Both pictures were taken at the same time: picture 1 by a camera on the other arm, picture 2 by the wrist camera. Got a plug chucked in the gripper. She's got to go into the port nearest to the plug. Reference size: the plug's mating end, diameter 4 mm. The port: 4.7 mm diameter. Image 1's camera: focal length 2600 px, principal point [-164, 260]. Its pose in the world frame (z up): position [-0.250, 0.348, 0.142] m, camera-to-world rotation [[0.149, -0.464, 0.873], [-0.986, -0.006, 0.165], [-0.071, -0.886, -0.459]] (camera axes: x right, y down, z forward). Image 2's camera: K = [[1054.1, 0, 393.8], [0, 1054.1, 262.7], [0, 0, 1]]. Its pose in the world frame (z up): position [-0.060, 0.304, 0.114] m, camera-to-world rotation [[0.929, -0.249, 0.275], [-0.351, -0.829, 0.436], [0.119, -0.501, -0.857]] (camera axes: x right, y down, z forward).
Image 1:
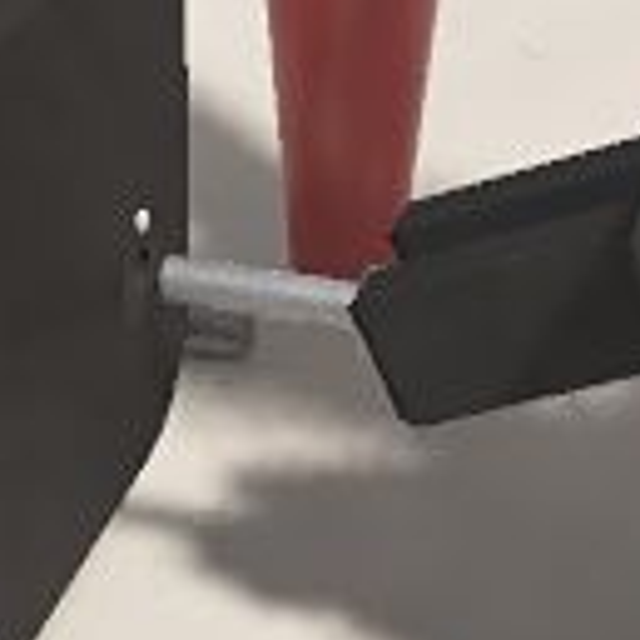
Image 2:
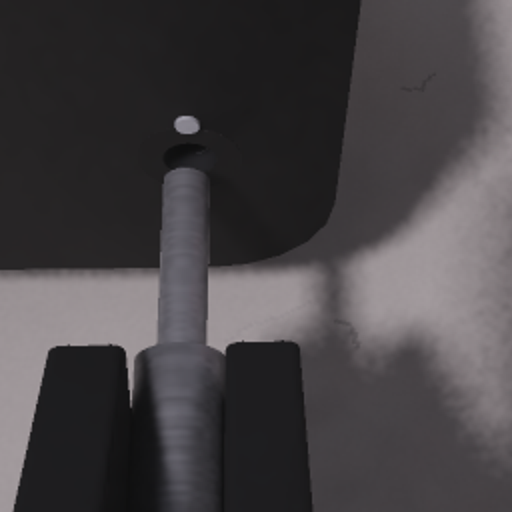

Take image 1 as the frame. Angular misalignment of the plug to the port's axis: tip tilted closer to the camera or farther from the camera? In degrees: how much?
0 deg
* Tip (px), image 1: [161, 277]
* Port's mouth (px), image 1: [140, 274]
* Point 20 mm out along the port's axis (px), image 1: [368, 307]
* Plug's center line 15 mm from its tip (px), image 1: [331, 303]
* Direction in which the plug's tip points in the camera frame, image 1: [-0.90, -0.14, 0.41]
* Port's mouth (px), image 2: [190, 158]
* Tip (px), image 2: [187, 175]
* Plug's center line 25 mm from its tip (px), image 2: [178, 445]
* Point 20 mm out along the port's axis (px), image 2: [186, 363]
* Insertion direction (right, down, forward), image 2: [-0.08, -0.87, 0.49]
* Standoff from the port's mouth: 2 mm
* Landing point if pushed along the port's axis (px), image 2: [187, 157]
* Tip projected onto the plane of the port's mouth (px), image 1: [139, 274]
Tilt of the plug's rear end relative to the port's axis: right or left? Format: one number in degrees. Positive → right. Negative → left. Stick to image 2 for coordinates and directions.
-1
